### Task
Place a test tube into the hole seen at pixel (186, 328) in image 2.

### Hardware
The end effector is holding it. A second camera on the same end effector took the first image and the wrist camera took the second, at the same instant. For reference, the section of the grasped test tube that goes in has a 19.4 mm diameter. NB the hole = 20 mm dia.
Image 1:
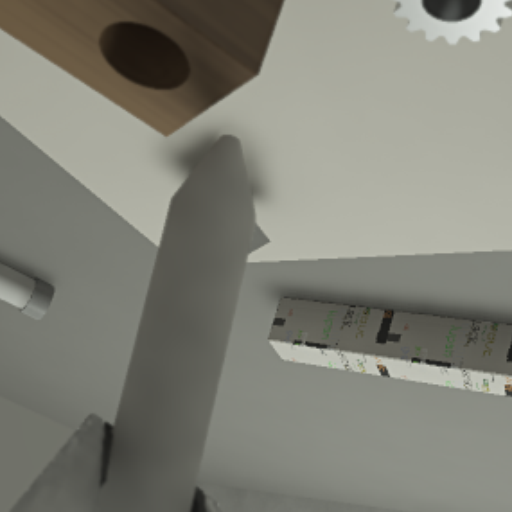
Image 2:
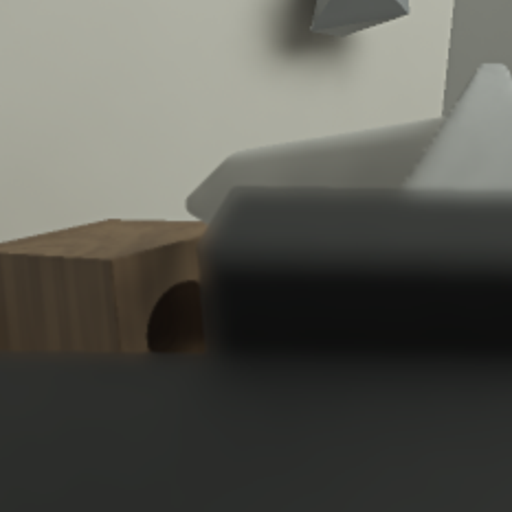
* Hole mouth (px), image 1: [144, 57]
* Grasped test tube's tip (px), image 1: [230, 140]
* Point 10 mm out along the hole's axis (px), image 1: [128, 97]
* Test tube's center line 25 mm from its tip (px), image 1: [205, 242]
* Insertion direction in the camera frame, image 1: [0.32, -0.92, 0.22]
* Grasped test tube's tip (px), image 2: [194, 204]
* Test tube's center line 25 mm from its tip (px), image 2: [276, 193]
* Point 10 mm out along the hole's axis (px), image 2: [218, 331]
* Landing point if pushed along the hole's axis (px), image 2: [185, 204]
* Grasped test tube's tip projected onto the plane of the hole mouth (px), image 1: [234, 129]
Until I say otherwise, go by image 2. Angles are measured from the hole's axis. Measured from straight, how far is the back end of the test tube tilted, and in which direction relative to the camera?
3°, toward the camera
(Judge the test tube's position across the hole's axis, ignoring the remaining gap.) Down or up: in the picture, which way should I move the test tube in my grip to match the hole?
down
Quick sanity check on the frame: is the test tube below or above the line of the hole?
Above
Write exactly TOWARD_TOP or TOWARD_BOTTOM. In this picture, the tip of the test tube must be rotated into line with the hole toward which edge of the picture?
TOWARD_TOP
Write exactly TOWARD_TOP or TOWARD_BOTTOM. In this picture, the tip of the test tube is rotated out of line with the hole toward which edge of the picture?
TOWARD_BOTTOM
